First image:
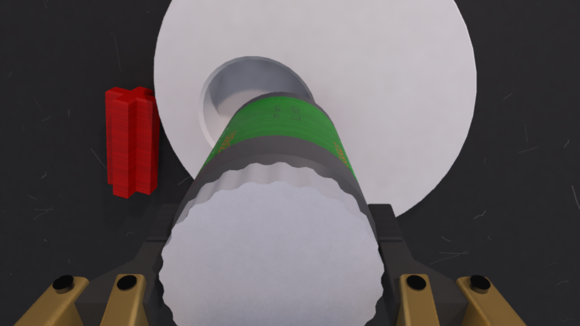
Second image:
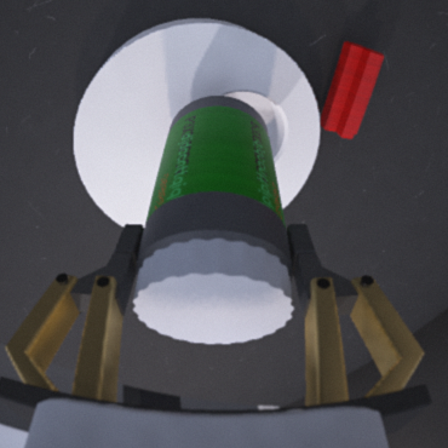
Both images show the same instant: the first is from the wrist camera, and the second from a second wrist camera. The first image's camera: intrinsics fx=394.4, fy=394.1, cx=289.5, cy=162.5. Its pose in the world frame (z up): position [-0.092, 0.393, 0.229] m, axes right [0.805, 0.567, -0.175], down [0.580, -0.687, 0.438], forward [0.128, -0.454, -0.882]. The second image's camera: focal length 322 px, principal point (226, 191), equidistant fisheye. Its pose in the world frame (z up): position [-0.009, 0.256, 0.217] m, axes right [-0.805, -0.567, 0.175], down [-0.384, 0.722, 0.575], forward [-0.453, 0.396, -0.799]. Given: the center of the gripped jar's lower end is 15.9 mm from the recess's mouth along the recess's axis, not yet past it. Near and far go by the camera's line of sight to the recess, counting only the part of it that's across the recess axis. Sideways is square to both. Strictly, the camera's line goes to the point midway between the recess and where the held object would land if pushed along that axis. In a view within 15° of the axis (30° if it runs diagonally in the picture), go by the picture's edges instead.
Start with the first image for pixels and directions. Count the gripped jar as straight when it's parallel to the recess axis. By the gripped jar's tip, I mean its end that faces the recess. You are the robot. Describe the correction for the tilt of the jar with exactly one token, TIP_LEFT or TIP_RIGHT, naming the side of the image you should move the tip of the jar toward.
TIP_RIGHT
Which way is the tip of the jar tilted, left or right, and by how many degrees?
Left, 5 degrees
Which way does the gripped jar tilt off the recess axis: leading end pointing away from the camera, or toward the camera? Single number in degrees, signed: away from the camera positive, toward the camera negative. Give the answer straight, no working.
11
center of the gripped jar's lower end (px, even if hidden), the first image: (281, 148)
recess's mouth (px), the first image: (256, 118)
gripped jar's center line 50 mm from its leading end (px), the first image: (278, 190)
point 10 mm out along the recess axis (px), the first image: (251, 125)
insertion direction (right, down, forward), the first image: [0.18, -0.44, 0.88]
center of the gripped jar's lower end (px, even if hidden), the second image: (218, 139)
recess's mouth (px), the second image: (240, 138)
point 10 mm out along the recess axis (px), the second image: (243, 145)
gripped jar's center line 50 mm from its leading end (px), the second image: (216, 201)
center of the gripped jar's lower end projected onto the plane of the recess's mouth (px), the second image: (214, 127)
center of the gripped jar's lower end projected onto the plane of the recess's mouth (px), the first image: (287, 136)
